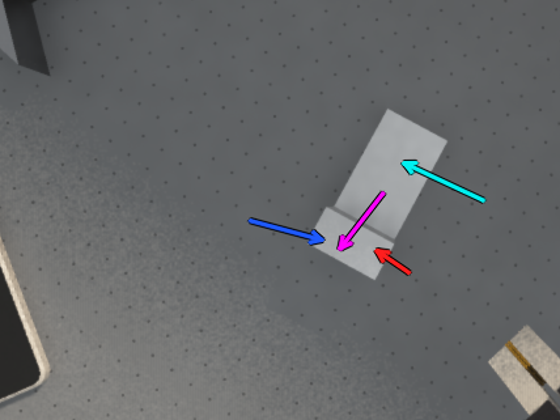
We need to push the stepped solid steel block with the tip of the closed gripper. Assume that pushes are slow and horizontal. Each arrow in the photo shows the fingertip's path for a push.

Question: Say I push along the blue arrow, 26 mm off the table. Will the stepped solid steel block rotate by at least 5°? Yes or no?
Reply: Yes
